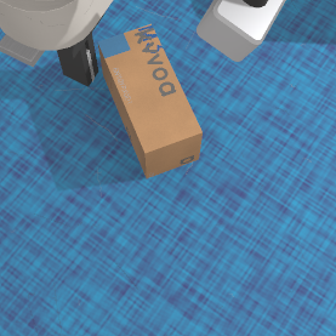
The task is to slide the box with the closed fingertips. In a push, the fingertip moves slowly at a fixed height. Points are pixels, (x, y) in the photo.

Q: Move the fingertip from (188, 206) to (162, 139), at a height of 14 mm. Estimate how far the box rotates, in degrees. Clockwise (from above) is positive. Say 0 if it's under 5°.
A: 0
